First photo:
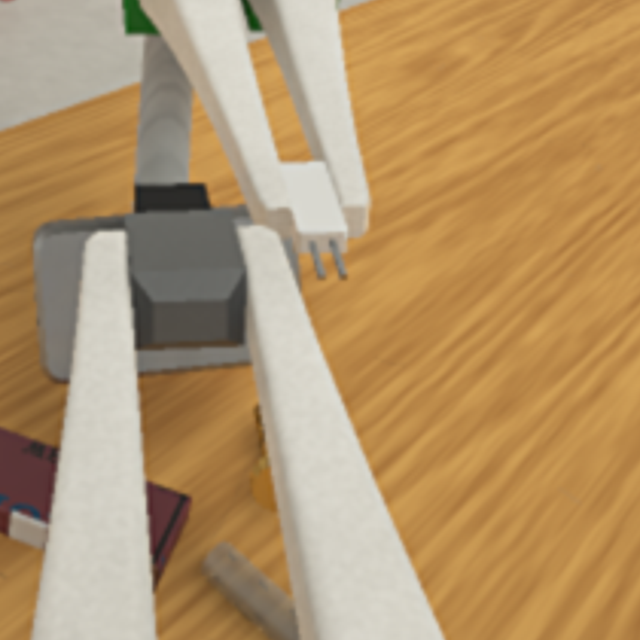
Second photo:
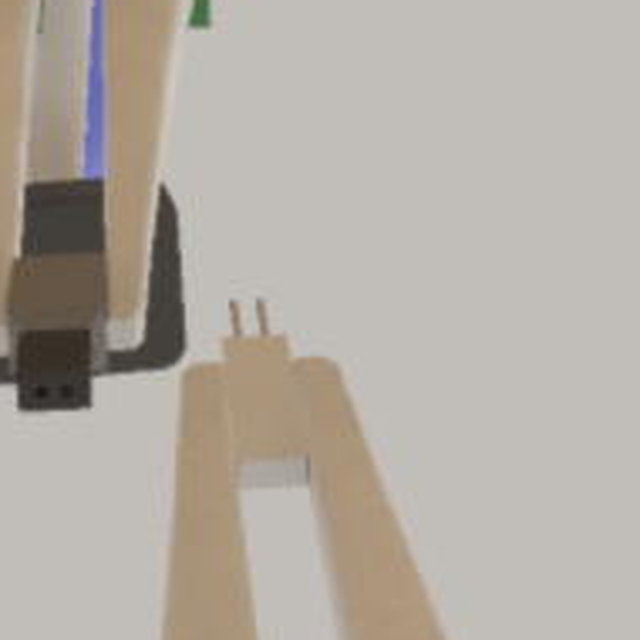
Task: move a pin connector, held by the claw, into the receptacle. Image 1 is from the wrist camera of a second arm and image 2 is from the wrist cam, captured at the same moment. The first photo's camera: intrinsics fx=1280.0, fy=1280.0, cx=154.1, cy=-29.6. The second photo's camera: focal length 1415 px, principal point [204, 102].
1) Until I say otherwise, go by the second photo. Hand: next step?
Tilt the pin connector's back end 7 deg towards the camera, pivoting on its tip. Move the pin connector 19.5 mm left and 13.1 mm away from the camera. Then push it straight in.
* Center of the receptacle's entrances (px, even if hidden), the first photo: [169, 203]
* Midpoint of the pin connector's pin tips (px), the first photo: [333, 277]
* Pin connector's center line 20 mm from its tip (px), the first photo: [304, 185]
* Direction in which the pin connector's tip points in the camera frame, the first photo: [0.06, 0.39, -0.92]
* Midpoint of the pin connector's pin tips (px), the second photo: [246, 301]
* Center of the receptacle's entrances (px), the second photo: [53, 392]
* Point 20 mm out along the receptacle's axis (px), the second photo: [44, 519]
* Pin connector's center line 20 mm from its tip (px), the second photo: [268, 447]
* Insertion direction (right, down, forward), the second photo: [-0.06, -0.38, 0.92]
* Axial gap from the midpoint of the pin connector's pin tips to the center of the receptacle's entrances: 5.7 mm
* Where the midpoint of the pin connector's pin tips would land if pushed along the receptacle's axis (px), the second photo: [241, 272]
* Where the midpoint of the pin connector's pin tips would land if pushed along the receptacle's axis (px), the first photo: [343, 303]
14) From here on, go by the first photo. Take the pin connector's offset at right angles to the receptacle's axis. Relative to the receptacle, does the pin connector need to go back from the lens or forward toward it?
Forward toward the lens, 17.9 mm.
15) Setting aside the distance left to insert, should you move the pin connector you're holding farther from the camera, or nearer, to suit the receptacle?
Nearer
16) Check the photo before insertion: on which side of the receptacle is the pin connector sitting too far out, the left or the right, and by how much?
The right, 15.3 mm
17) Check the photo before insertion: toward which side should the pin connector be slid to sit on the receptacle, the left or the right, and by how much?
The left, 15.3 mm
